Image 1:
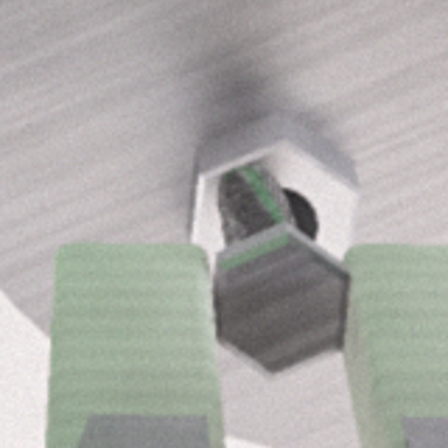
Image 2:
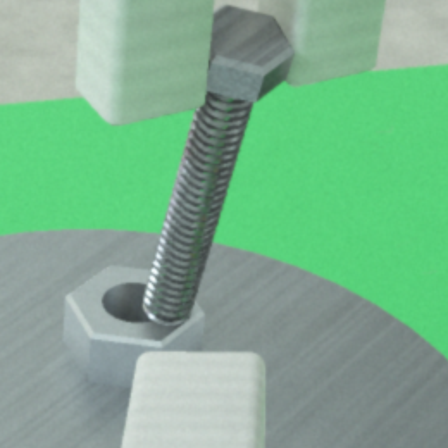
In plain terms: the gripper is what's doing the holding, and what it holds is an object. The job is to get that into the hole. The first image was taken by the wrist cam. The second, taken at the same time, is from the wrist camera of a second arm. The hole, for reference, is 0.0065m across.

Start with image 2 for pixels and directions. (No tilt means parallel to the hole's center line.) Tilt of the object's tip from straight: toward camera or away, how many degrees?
Away, 11°
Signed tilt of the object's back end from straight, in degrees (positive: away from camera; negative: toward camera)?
-11°
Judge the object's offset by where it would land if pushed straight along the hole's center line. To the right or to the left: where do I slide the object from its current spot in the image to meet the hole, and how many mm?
To the left, 3.1 mm
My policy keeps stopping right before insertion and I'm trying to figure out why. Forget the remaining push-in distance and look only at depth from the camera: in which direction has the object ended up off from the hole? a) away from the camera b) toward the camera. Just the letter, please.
b
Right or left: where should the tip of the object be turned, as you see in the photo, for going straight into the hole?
right
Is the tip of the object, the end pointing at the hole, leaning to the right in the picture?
No
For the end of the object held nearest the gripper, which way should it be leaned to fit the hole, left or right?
left
